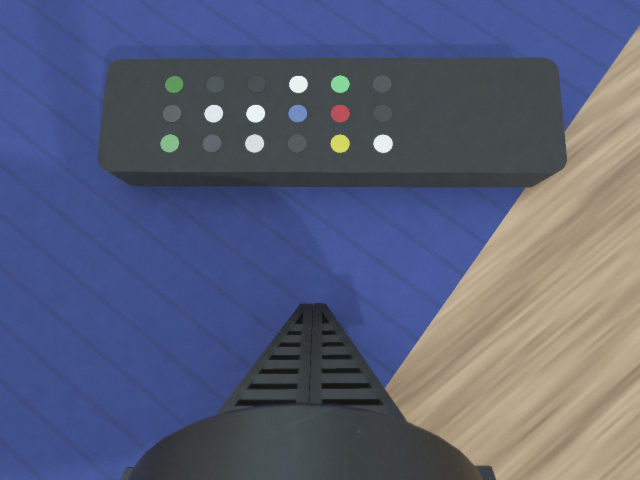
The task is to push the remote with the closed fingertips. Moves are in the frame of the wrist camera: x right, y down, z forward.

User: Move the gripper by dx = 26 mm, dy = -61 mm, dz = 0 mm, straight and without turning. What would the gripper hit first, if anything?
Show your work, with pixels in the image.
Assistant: Path of the gripper's tip: (313, 313) to (383, 152)
Height above the table: 7 mm to 17 mm
After 53 mm, a finger hits the remote at (379, 172).
Answer: The remote

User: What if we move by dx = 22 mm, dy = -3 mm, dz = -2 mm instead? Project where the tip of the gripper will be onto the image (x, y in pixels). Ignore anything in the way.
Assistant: (372, 307)
